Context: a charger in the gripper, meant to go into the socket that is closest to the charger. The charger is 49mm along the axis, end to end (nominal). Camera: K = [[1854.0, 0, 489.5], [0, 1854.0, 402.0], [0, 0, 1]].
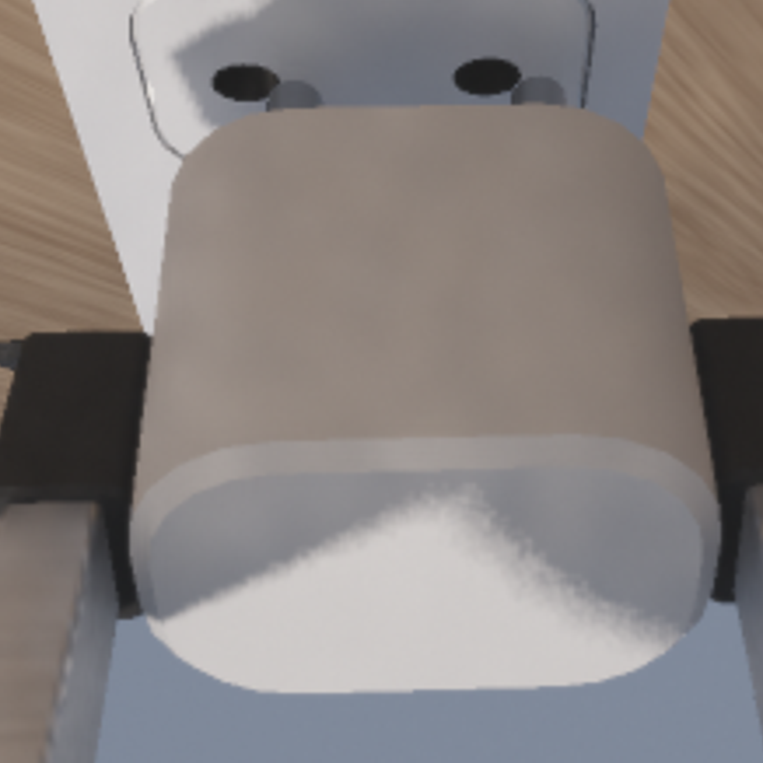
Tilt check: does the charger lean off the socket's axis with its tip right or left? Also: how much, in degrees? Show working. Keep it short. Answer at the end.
Tip at (416, 97)
30 mm back along its center line: (422, 368)
If it were straight, that would be at (429, 453)
The difference has a component of 5.9 px left
At about 14.4 px/mm, that's 5.9 / 14.4 = 0.4 mm
Its rear end leans asin(0.4 / 30) = 1° that way, so its tip points right
Final answer: right, 1 degree
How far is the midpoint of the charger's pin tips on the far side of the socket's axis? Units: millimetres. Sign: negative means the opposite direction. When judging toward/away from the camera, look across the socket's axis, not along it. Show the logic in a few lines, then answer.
Tip at (416, 97), socket at (366, 80)
Gap along the axis ≈ 2.0 mm
Pushed straight in, it lands at (416, 75)
Its miss has a component of 3.7 px toward the camera
Scale that way ≈ 7.06 px/mm
Offset = 3.7 / 7.06 = 0.5 mm
Final answer: -0.5
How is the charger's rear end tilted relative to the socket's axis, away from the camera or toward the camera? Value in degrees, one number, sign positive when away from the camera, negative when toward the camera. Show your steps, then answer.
If it were straight, the charger would be seen about 57° from end-on
It's seen about 37° from end-on
Its rear end leans 57 - 37 = 20° toward the camera, so its tip points away from the camera
Final answer: -20
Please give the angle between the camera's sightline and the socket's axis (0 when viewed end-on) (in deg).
57 degrees
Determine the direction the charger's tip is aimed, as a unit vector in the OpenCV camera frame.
[-0.04, -0.72, 0.69]
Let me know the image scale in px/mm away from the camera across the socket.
7.0
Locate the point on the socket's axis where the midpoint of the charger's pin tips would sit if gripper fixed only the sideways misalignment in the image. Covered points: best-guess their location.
(367, 101)
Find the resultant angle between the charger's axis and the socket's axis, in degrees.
21 degrees
